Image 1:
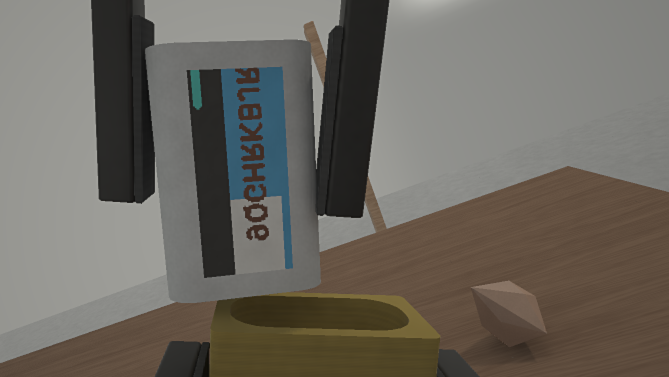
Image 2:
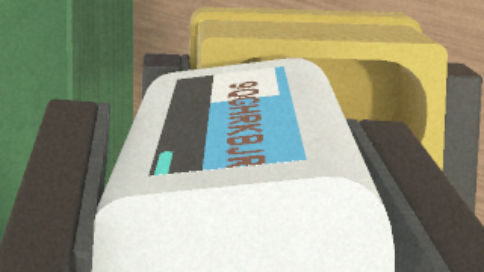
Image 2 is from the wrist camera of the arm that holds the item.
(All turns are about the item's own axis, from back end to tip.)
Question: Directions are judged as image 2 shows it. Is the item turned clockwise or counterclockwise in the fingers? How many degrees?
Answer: counterclockwise, 13°
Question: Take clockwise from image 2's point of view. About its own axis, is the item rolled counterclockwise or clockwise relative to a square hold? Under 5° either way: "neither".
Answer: counterclockwise
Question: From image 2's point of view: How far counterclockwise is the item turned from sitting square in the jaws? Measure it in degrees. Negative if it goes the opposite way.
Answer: 13
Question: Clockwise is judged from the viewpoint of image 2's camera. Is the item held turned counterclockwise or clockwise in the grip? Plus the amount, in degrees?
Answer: counterclockwise, 13°
